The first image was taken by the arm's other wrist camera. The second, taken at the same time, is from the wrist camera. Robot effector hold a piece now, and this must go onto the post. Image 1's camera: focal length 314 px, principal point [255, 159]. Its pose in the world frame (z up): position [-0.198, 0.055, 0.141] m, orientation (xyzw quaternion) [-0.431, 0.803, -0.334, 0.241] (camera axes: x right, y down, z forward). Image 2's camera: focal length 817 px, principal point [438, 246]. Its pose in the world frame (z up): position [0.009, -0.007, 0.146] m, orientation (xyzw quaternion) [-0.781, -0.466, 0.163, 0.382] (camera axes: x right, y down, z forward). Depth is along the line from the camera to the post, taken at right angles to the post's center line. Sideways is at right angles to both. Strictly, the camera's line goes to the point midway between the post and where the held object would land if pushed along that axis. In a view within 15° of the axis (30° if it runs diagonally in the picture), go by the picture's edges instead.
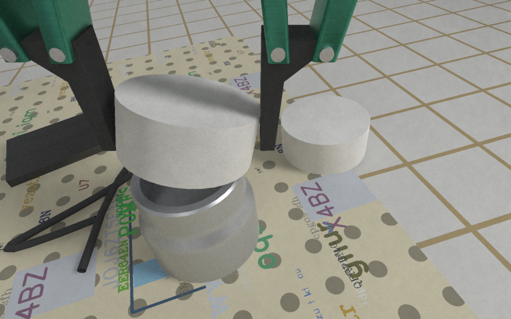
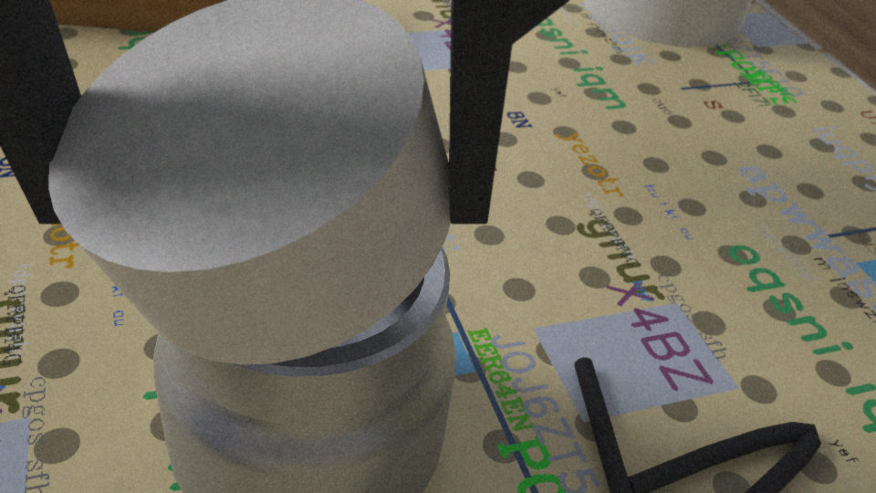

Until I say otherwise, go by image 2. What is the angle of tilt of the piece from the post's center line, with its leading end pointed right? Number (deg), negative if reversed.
18.2

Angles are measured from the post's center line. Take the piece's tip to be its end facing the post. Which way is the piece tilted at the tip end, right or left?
Right

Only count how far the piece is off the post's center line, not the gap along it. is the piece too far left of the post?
yes

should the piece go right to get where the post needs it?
yes

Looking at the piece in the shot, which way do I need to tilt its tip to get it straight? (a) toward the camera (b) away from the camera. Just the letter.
a

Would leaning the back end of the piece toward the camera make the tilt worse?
Yes
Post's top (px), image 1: [186, 170]
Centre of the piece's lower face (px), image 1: [187, 150]
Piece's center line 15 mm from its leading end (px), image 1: [190, 118]
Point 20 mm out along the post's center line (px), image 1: [174, 135]
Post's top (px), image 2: [308, 261]
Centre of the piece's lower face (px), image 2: [290, 216]
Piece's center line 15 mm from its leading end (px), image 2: [257, 155]
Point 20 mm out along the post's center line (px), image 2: [308, 169]
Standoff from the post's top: 10.7 mm
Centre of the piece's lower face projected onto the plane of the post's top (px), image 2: [291, 264]
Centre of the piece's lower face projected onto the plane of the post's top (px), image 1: [192, 168]
